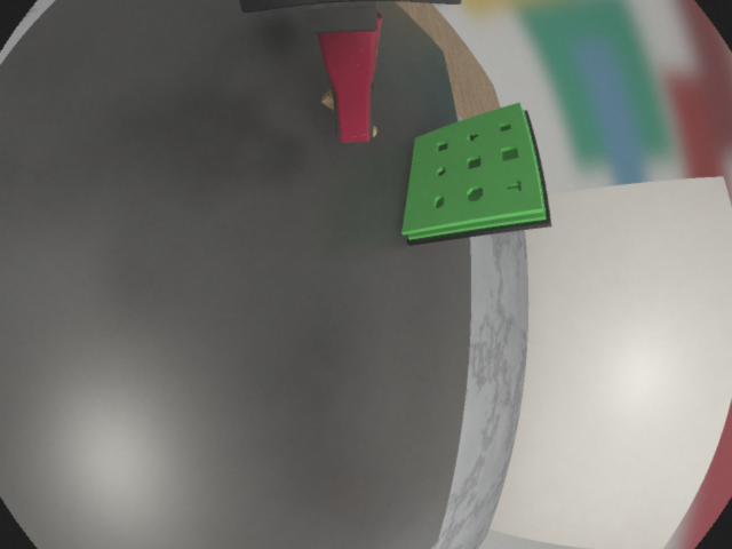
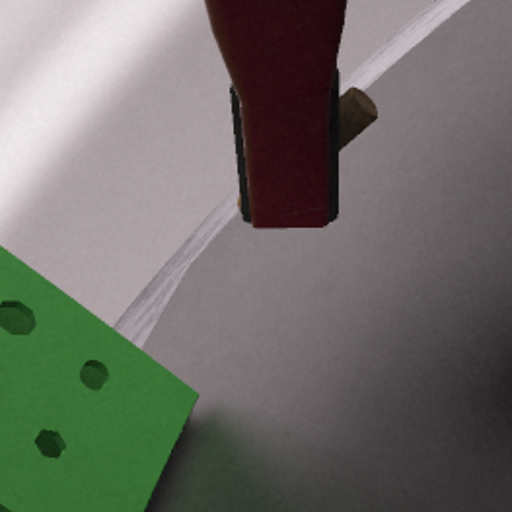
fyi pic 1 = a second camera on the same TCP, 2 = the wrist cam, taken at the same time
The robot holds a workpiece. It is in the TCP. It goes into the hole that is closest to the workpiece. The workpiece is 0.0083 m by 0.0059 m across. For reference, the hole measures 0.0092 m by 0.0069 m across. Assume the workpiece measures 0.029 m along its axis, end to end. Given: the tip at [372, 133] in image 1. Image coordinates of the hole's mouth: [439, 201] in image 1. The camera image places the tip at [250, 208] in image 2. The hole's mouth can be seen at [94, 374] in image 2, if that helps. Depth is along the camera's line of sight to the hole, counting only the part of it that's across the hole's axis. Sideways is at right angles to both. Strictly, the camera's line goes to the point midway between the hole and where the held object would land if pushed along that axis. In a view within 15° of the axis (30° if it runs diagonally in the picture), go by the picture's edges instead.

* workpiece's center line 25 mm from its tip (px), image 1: [332, 101]
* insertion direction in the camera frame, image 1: [0.68, 0.32, 0.66]
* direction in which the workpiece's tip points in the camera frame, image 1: [0.68, 0.31, 0.66]
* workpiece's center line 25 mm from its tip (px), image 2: [347, 117]
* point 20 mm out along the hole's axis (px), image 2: [136, 325]
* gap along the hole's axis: 61.0 mm
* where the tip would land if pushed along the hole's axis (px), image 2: [90, 381]
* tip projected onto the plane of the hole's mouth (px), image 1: [439, 198]

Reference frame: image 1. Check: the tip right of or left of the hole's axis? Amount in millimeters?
right, 1.5 mm

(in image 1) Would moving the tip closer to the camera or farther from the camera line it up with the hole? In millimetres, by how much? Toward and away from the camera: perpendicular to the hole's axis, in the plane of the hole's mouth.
closer, 2.1 mm

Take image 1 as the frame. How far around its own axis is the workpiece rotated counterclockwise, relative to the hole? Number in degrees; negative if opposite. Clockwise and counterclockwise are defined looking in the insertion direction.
+15

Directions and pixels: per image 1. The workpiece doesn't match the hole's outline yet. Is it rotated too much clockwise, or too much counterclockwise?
It's rotated too much counterclockwise.
